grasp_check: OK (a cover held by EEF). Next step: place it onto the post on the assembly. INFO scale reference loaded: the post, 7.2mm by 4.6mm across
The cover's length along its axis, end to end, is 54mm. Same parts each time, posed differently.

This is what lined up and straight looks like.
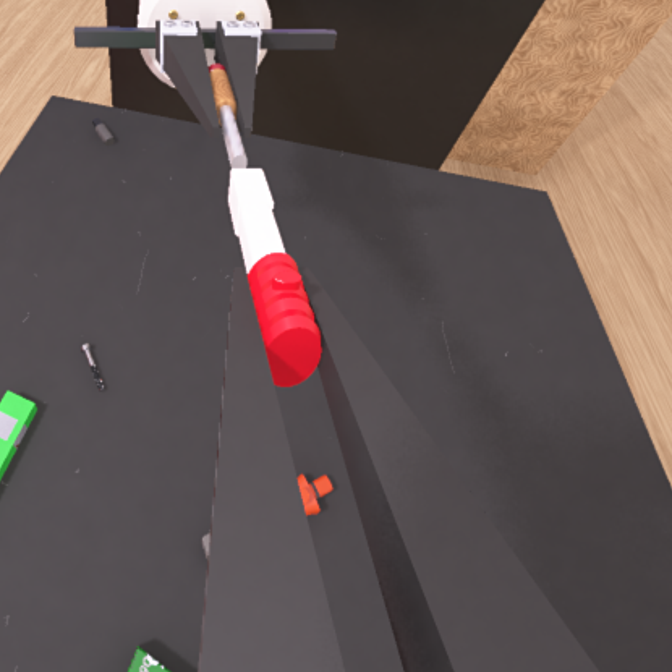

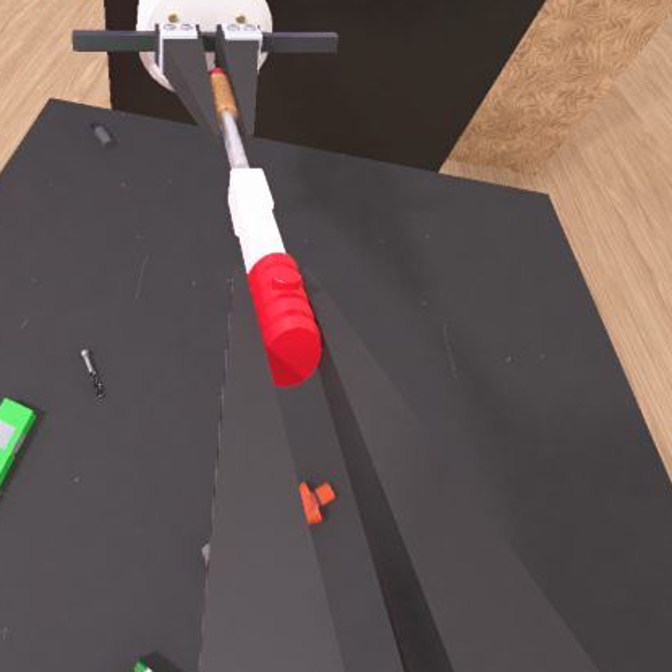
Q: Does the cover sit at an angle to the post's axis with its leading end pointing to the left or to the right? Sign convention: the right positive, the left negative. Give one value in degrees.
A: 0
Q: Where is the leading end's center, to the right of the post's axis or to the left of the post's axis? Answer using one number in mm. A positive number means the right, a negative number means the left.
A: 0
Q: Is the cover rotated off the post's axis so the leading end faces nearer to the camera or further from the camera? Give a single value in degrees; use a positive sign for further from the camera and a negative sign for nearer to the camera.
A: 0
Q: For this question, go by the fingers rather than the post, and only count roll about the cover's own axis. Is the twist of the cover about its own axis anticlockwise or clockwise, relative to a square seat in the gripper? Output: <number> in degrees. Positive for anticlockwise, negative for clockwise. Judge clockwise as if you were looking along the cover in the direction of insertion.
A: 0
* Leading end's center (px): (244, 185)
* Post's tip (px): (241, 172)
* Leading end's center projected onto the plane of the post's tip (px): (241, 172)
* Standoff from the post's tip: 6 mm
